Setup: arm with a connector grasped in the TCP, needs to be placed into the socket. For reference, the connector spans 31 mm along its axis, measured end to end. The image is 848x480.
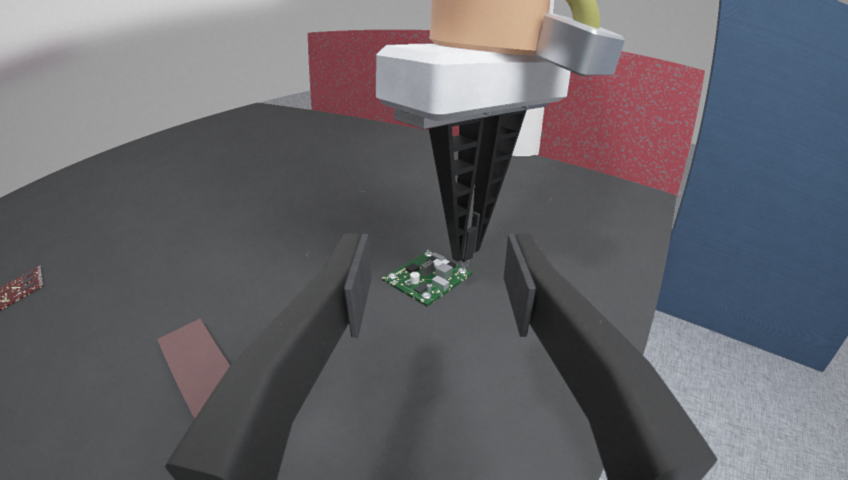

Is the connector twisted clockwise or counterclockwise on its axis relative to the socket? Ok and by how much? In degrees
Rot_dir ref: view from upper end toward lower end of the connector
Can't tell exactly from this view: somewhere between 32 degrees clockwise and 17 degrees counterclockwise. I'd look again from closer, or from another side.

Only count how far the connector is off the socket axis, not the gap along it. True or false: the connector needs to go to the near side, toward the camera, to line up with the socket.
False

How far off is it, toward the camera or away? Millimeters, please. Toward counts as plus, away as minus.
+14.9 mm

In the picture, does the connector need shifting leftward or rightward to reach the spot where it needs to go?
It needs shifting leftward.

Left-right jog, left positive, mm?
26.2 mm

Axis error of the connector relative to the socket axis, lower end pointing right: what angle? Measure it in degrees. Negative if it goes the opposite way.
-3

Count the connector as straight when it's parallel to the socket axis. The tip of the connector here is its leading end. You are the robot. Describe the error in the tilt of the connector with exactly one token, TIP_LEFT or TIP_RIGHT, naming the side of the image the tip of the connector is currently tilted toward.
TIP_LEFT

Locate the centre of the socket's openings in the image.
(427, 263)

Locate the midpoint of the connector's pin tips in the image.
(465, 268)

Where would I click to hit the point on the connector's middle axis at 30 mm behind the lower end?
(470, 230)

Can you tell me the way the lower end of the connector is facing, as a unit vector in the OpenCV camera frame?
[-0.07, 0.84, 0.53]

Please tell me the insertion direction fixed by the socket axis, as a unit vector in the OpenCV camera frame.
[-0.02, 0.86, 0.51]

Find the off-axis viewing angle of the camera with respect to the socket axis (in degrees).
56 degrees

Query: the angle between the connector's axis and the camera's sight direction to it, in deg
54 degrees

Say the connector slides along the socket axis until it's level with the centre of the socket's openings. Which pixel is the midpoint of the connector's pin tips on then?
(464, 277)
